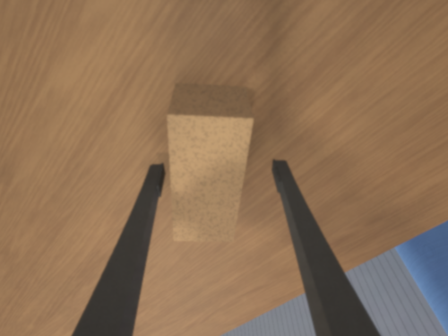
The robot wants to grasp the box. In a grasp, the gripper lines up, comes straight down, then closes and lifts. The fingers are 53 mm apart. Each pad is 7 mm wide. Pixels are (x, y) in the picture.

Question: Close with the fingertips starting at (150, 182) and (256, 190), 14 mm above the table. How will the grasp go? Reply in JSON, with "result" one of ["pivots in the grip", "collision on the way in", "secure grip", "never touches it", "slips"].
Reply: {"result": "secure grip"}
